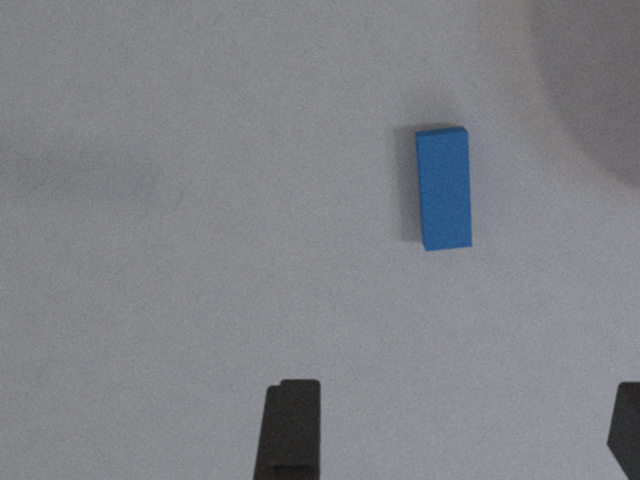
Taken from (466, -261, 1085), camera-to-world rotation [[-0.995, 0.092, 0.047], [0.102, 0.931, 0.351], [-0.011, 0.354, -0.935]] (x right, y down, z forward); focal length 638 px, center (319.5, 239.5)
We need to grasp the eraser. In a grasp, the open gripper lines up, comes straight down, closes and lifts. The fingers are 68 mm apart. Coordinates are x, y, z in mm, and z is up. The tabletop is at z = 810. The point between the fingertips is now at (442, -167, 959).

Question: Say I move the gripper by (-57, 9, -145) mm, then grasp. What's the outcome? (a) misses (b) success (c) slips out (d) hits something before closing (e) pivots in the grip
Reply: d

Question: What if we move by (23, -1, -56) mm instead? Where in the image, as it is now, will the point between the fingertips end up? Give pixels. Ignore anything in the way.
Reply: (358, 308)
